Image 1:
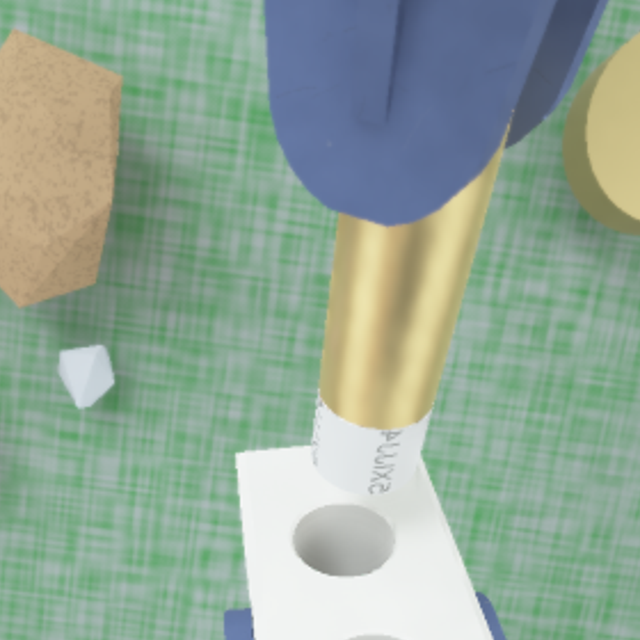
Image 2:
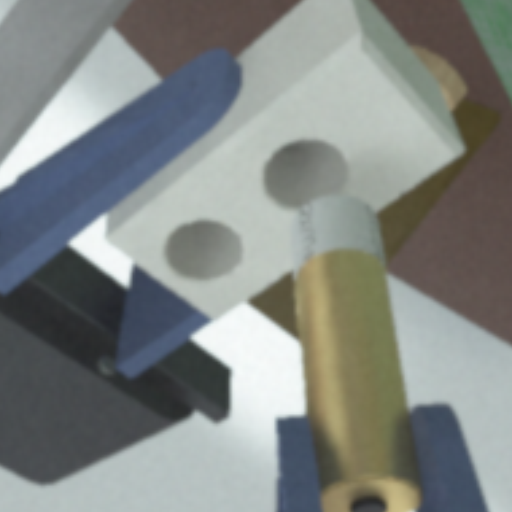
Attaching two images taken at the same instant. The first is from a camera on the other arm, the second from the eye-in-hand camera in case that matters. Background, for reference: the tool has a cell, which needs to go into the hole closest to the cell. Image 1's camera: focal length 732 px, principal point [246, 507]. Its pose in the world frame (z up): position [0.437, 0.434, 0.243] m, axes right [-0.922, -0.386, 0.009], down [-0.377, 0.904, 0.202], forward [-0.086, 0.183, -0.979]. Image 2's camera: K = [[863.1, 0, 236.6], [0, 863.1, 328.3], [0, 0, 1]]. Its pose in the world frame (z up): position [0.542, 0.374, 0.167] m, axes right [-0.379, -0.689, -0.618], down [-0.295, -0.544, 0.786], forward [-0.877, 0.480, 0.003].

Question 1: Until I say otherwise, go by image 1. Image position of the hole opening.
[343, 536]
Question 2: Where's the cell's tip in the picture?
[363, 458]
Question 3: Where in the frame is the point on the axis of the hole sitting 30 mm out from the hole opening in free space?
[352, 359]
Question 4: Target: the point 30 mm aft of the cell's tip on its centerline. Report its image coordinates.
[402, 255]
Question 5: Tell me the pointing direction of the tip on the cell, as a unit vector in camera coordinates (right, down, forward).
[-0.02, 0.66, 0.75]
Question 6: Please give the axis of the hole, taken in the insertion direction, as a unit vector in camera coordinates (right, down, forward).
[0.06, 0.72, 0.69]
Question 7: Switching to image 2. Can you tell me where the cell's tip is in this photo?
[333, 225]
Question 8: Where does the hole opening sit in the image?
[306, 176]
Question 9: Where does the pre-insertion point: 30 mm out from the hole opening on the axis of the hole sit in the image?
[326, 295]
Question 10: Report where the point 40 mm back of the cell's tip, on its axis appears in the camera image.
[359, 436]
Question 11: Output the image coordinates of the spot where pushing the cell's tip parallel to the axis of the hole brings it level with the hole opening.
[324, 179]
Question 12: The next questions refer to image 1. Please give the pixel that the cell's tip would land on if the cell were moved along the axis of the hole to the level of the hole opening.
[358, 524]
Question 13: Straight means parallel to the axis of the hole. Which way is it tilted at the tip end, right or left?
left
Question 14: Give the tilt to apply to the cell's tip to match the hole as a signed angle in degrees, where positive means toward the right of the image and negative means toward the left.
+5.0°
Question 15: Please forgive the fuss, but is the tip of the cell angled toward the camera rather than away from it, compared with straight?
No
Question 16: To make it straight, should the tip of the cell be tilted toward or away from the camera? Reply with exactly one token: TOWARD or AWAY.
TOWARD
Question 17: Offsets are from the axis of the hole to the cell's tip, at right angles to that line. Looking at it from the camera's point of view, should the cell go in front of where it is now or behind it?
front
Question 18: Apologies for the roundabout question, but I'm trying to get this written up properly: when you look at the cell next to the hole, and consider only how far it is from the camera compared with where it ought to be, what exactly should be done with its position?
Move it closer to the camera
